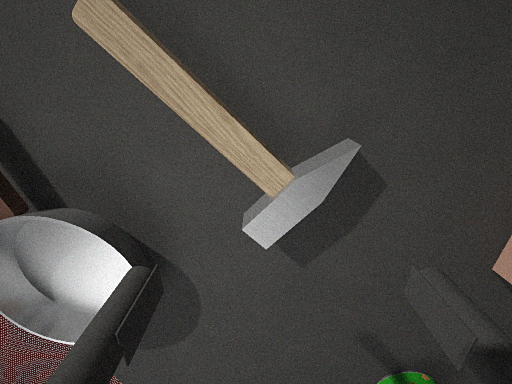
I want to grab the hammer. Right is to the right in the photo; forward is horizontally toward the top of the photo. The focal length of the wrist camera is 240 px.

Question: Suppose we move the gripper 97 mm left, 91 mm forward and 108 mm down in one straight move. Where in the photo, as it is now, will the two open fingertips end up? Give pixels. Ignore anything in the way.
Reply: (65, 69) and (216, 67)

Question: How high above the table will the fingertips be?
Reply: 12 mm

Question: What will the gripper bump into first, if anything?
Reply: Nothing
